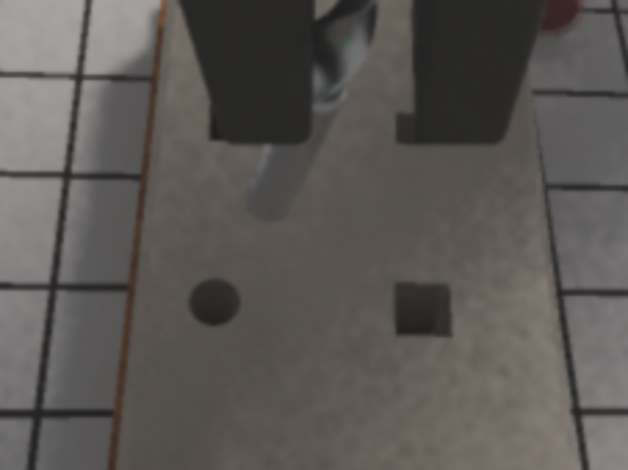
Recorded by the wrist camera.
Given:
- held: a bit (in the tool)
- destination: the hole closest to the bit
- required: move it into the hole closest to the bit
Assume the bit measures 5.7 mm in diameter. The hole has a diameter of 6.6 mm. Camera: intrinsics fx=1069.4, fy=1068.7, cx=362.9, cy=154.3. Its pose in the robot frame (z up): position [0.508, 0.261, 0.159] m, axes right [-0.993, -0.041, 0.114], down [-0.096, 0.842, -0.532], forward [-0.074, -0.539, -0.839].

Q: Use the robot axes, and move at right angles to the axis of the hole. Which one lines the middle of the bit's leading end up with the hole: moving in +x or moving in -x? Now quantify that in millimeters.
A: +x, 6 mm

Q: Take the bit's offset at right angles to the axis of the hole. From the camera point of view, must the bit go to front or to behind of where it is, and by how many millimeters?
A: To front, 5 mm

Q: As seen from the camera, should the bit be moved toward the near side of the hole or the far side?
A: near

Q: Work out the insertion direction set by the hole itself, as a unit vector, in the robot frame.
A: [0.00, 0.00, -1.00]

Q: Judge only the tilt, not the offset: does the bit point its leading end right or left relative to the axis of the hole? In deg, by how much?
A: left, 9 degrees

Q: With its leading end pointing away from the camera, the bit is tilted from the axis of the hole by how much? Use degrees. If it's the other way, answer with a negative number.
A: 3

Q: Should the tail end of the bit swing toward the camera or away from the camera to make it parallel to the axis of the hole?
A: away

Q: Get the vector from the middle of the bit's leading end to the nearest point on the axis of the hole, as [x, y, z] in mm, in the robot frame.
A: [5.6, 5.8, 0.0]

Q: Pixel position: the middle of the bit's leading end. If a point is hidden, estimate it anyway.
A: (267, 202)

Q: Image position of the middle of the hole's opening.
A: (214, 301)

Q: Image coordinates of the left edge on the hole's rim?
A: (188, 301)

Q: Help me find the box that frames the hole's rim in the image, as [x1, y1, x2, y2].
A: [188, 278, 240, 325]

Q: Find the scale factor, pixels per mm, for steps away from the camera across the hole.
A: 7.2

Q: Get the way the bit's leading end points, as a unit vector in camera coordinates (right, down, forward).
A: [-0.27, 0.47, 0.84]

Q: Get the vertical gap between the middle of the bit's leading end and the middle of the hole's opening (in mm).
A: 17 mm

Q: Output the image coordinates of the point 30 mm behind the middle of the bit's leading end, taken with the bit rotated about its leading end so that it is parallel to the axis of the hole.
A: (280, 45)

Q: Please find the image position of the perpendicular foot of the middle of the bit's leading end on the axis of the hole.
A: (214, 241)

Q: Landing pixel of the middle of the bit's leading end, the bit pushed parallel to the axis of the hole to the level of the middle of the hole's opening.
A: (262, 265)
